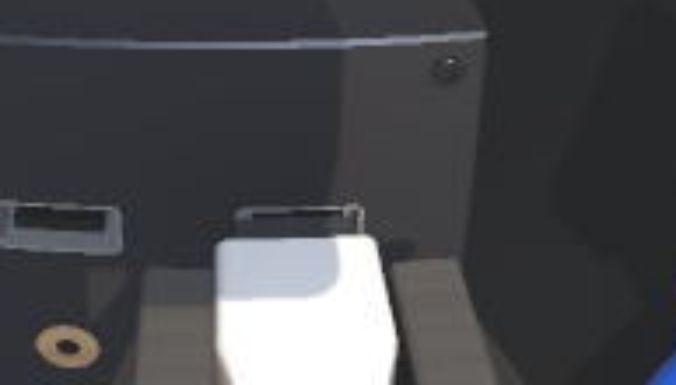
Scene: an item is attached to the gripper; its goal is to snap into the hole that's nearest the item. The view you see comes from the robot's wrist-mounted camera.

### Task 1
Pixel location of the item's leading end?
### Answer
x=291, y=235
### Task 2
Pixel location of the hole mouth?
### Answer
x=299, y=231
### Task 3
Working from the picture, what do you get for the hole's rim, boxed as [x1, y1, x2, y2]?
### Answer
[238, 207, 360, 252]
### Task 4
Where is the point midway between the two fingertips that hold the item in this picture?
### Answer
x=300, y=307
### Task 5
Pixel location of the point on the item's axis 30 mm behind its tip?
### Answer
x=306, y=373
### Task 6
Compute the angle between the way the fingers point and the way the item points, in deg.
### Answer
0°
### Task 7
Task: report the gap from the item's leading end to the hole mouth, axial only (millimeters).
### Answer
1.7 mm
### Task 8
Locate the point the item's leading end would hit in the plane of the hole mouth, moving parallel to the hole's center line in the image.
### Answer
x=290, y=229
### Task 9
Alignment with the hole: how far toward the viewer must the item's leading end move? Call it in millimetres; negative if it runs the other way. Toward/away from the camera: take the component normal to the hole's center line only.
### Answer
-0.6
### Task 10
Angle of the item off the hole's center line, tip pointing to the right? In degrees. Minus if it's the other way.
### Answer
0
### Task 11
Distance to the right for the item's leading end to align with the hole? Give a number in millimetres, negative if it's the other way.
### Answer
1.2
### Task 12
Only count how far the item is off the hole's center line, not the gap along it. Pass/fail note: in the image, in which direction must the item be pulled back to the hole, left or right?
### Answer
Right
